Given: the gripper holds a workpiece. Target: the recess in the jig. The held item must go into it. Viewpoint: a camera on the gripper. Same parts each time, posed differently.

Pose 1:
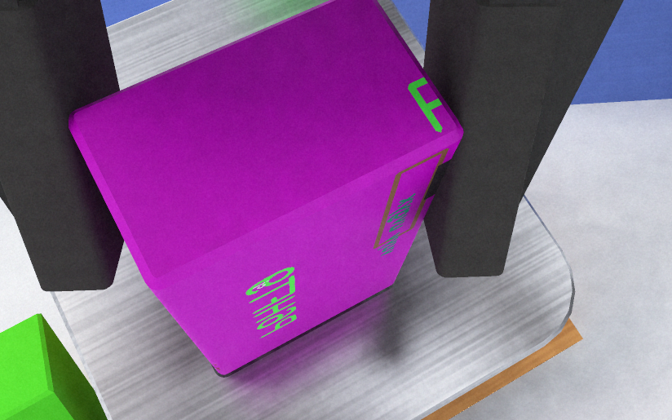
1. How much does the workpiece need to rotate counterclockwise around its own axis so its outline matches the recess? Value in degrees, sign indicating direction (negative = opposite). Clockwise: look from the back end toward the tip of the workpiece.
0
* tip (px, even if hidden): [283, 278]
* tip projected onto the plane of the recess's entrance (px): [283, 280]

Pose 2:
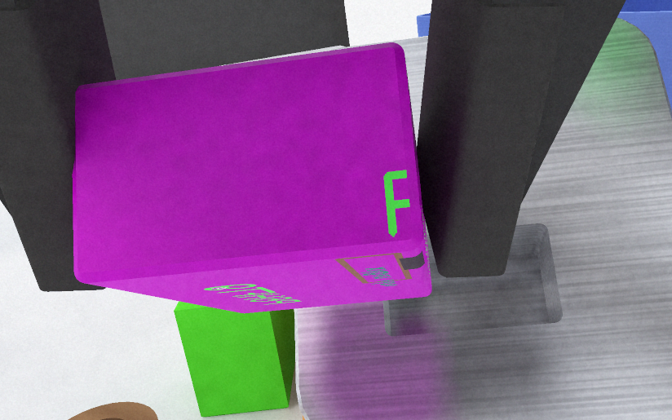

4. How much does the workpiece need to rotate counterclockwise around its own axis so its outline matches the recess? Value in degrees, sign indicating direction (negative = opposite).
0
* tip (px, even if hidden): [329, 247]
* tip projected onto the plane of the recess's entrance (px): [349, 291]

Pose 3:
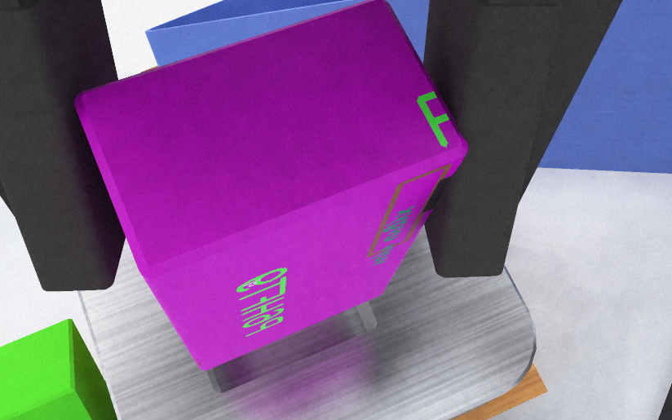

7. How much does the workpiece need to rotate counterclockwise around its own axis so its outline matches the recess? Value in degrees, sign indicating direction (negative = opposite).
-2
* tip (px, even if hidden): [272, 279]
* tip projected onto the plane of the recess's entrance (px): [279, 311]

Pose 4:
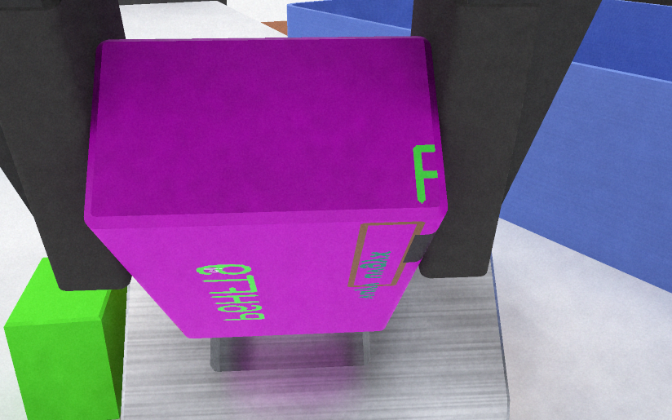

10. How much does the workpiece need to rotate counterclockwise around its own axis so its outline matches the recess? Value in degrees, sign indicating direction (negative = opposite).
0
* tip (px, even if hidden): [285, 277]
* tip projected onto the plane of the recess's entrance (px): [289, 320]

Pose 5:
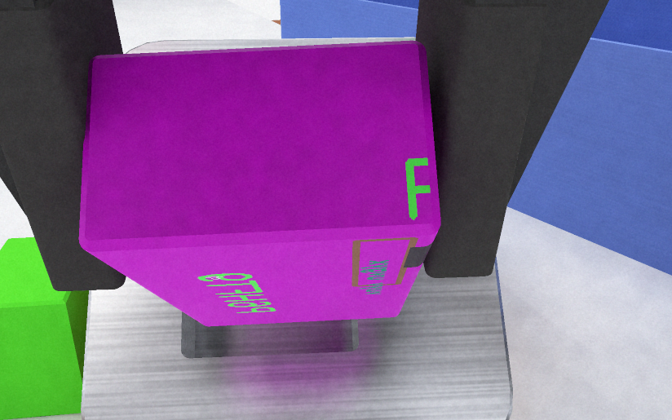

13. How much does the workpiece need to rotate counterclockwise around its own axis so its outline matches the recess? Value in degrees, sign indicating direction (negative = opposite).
0
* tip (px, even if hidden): [299, 264]
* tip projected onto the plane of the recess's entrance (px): [300, 293]

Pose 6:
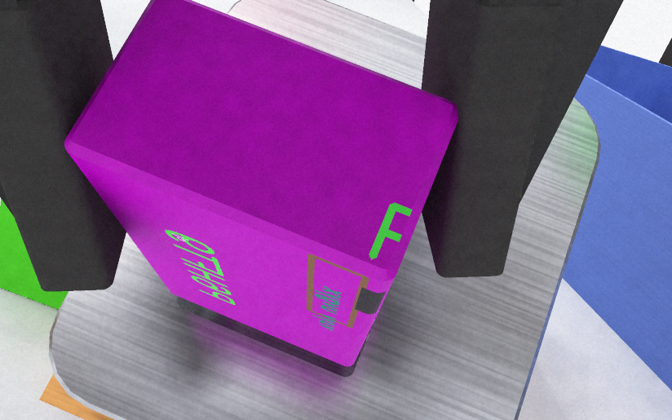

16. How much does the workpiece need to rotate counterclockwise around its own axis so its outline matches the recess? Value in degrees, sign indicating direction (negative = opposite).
0
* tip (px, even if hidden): [282, 277]
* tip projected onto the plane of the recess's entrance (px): [284, 289]

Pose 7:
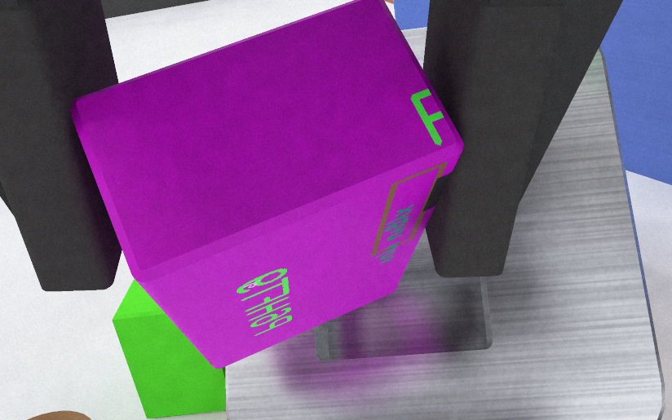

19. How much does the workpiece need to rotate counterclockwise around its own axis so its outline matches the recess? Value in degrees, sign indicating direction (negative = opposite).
-22
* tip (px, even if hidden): [285, 277]
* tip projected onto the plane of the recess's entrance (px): [309, 302]

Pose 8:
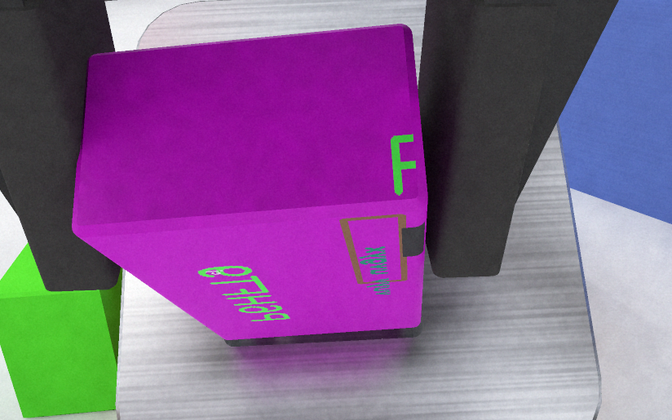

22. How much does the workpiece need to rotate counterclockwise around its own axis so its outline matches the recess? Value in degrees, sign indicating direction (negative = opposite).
0
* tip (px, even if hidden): [318, 276]
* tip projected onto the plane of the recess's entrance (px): [319, 283]
